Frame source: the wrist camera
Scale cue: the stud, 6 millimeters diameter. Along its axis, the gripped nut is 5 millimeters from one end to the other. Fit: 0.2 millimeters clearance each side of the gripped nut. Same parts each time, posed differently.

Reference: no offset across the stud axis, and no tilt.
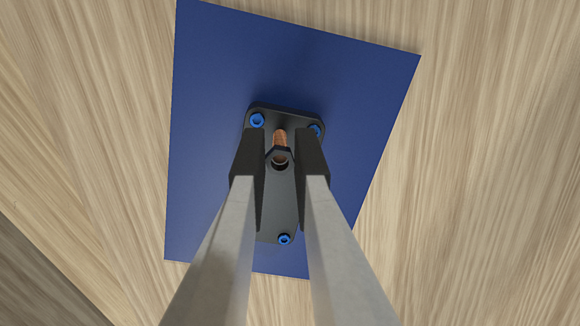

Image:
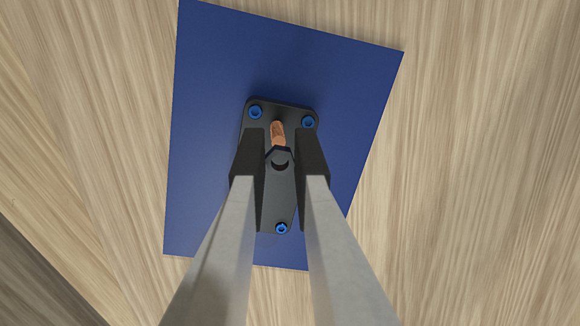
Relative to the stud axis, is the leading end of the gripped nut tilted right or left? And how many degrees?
Right, 3°
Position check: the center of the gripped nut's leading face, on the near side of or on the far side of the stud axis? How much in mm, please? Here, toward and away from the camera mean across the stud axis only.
Far side, 2 mm
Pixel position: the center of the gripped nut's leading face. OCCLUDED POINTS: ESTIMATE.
(279,157)
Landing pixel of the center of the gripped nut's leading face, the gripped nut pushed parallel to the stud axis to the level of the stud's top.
(278,147)
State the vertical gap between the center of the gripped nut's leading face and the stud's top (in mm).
10 mm

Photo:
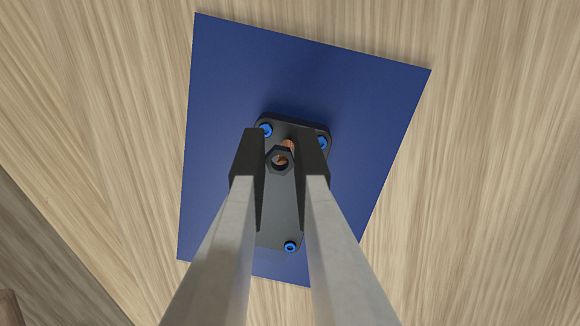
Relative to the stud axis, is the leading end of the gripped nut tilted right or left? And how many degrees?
Left, 5°
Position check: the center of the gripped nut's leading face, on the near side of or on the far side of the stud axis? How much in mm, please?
Near side, 5 mm
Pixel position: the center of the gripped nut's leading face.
(279,157)
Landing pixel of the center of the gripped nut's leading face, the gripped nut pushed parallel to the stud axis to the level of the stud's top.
(280,155)
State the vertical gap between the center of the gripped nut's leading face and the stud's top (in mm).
2 mm

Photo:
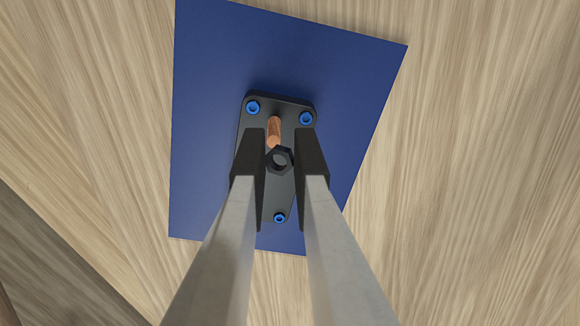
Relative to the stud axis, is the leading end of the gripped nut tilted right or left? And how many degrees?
Right, 15°
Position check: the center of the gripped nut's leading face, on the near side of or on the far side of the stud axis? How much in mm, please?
Far side, 1 mm
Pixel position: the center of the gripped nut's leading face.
(281,157)
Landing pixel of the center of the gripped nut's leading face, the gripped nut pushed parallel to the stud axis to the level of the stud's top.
(281,144)
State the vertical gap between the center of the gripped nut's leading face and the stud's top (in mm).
12 mm

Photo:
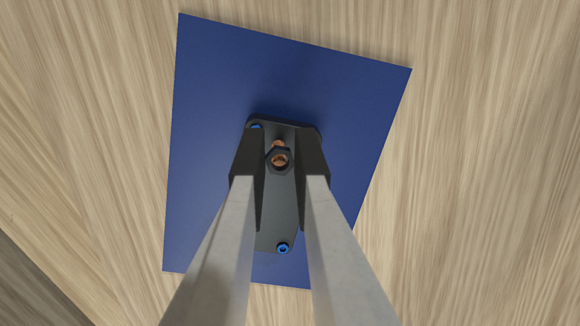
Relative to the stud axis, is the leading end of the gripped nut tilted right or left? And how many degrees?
Left, 2°
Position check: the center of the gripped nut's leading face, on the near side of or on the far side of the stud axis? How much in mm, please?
Near side, 5 mm
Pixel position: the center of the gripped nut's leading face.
(279,157)
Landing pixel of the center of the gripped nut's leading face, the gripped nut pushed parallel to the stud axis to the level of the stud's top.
(279,155)
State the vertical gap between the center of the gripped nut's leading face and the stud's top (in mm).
2 mm

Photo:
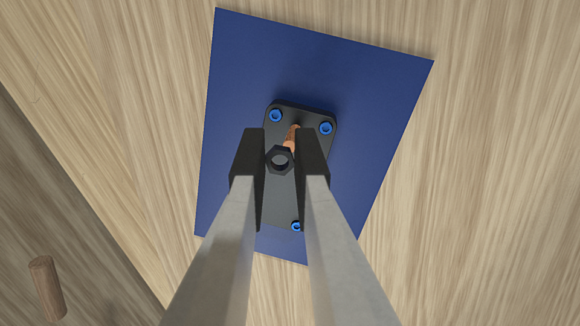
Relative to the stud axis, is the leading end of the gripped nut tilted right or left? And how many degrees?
Left, 9°
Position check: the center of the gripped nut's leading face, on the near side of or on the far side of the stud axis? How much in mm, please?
Near side, 2 mm
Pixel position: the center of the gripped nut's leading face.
(279,157)
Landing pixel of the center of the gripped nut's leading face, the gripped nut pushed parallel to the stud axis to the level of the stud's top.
(285,142)
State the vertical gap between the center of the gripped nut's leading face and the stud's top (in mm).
16 mm

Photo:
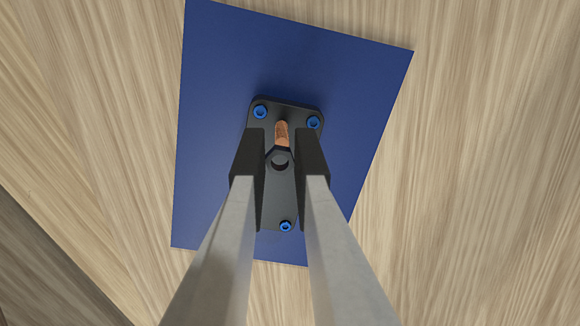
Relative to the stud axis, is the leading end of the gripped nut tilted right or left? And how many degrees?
0°
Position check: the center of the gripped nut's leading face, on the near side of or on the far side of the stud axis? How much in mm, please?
Far side, 1 mm
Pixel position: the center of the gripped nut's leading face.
(279,157)
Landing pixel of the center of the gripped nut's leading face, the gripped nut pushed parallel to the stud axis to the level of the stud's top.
(279,147)
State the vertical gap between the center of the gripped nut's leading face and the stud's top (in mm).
10 mm

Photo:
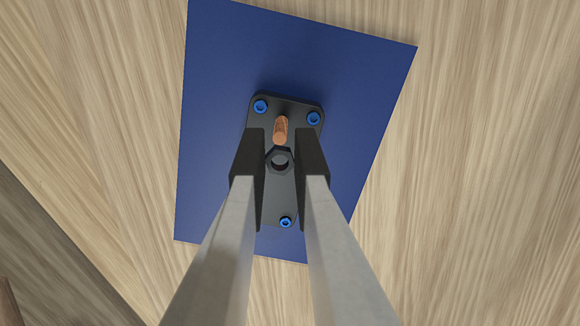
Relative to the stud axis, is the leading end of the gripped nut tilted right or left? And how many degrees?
Left, 3°
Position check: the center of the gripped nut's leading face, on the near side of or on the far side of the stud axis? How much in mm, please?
Far side, 3 mm
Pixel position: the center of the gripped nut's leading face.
(279,157)
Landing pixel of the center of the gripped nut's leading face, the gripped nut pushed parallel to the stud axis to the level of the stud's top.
(281,146)
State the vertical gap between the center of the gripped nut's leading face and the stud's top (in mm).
11 mm
